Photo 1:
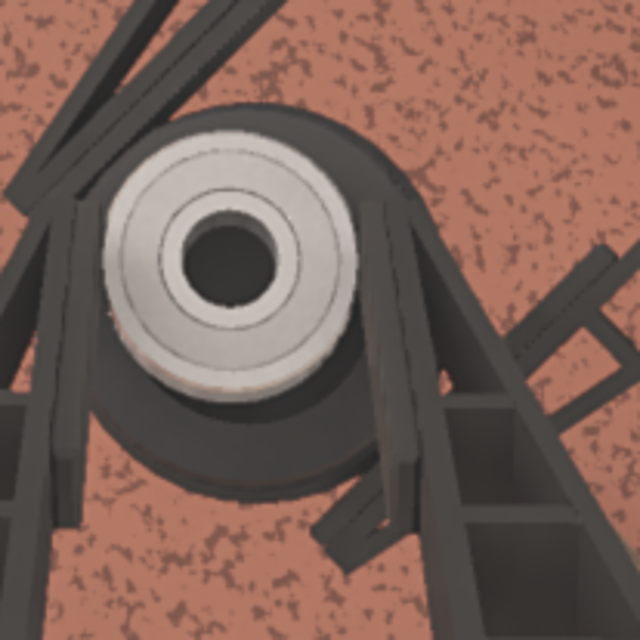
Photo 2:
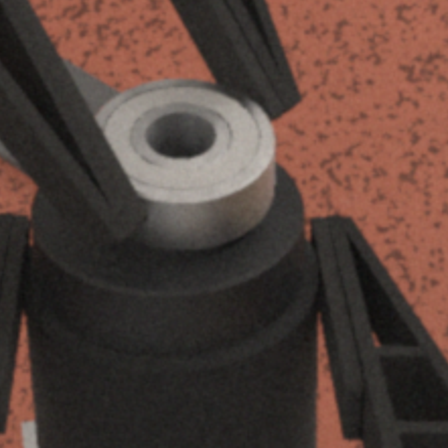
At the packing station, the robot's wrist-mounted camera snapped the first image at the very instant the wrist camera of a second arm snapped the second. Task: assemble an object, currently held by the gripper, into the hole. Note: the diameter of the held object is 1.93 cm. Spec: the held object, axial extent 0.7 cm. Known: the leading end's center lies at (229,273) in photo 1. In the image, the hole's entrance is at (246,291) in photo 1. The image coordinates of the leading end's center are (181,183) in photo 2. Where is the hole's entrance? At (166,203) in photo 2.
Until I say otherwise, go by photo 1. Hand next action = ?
Swing the object's rear end 4° left and 5° down in the image, pivoting on its leading end. Shift the object 1.2 mm right and 1.2 mm down in the image. Then slide it straight in.
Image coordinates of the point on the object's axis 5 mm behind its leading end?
(229,262)
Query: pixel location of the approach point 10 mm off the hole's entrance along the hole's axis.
(238,283)
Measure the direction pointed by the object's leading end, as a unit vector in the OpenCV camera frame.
[0.06, 0.35, 0.93]
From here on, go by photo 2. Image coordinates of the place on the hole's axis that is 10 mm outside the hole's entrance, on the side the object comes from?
(162,123)
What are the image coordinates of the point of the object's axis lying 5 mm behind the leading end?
(181,147)
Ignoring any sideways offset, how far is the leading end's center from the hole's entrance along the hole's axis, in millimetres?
2.5 mm
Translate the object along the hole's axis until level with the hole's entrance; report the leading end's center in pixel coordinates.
(182,203)
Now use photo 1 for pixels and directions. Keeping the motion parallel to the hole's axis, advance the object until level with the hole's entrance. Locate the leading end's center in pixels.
(231,275)
